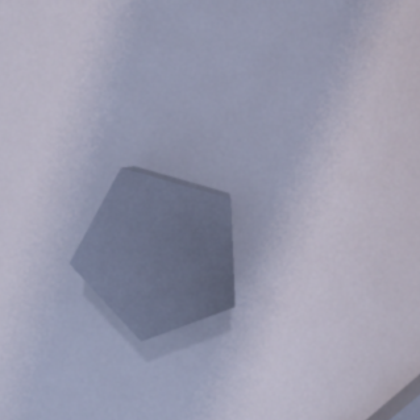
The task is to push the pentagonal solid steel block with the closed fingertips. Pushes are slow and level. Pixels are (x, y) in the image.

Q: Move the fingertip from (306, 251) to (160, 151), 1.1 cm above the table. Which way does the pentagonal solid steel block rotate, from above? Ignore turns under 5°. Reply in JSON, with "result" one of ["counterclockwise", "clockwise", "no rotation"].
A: {"result": "counterclockwise"}
